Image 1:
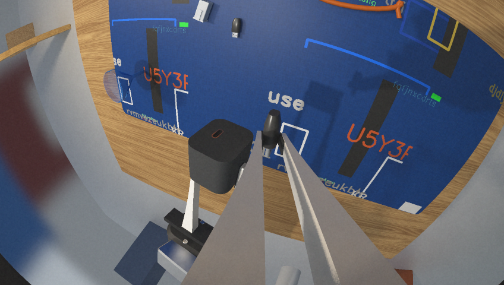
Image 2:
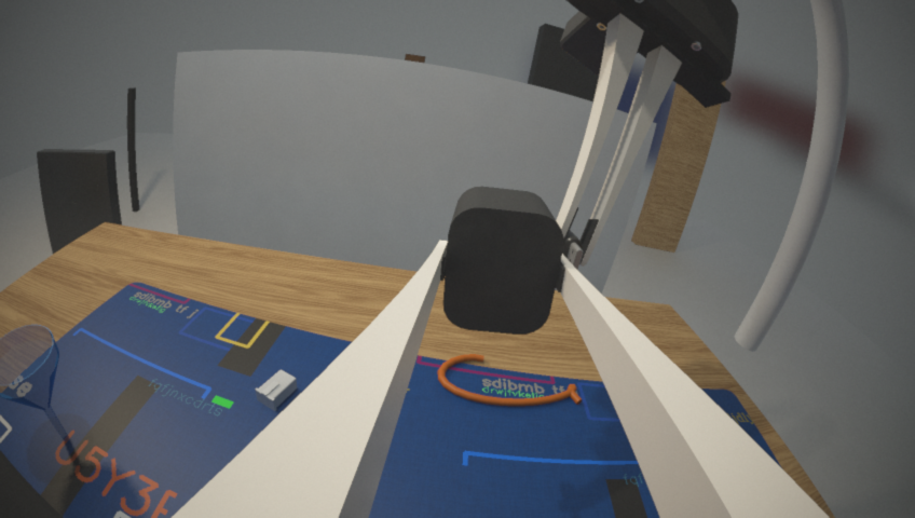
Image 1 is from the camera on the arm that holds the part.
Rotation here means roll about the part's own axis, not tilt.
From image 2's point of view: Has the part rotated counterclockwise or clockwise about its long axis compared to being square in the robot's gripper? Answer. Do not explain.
Counterclockwise
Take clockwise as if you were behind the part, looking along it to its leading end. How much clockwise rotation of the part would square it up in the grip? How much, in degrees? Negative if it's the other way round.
-18.0
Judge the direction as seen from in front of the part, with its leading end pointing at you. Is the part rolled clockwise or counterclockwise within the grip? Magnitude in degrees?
Counterclockwise, 18.0°
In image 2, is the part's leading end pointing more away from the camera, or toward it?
Toward
